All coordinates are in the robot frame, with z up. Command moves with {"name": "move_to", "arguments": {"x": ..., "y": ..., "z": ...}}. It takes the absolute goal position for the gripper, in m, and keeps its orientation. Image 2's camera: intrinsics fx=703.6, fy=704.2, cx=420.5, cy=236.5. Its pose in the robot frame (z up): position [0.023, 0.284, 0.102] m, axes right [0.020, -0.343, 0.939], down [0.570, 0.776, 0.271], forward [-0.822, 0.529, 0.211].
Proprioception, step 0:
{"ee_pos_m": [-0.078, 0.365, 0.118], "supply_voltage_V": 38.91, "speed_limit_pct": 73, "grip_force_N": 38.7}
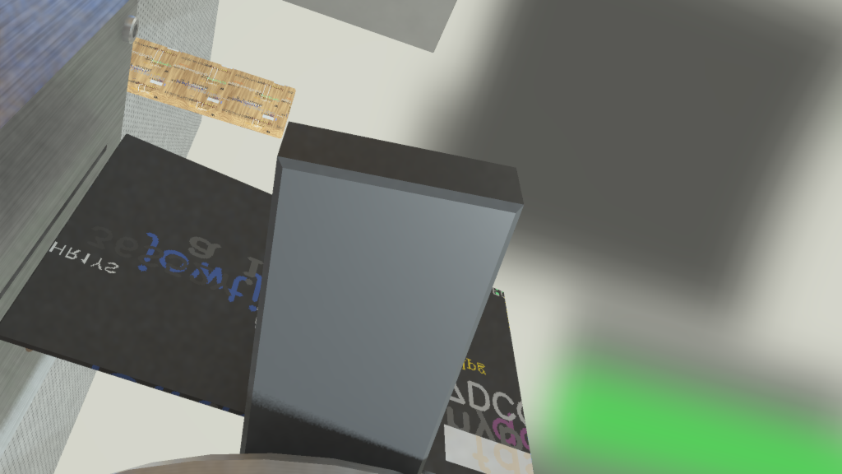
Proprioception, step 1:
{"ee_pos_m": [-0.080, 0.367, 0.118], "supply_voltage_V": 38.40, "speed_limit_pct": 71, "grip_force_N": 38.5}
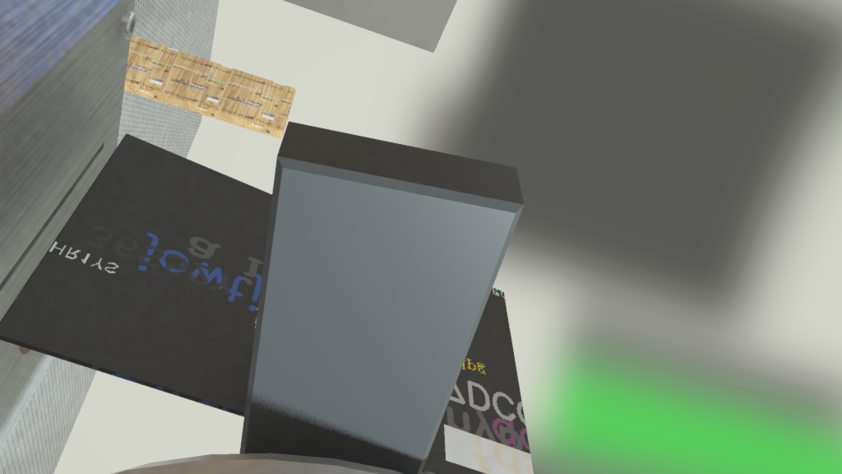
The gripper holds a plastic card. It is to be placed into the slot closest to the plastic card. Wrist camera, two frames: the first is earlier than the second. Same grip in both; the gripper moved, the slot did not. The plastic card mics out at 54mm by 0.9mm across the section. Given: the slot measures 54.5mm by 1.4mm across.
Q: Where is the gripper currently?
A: [-0.080, 0.367, 0.118]
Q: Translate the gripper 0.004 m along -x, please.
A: {"name": "move_to", "arguments": {"x": -0.084, "y": 0.367, "z": 0.118}}
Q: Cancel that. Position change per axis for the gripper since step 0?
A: [-0.002, 0.002, 0.000]
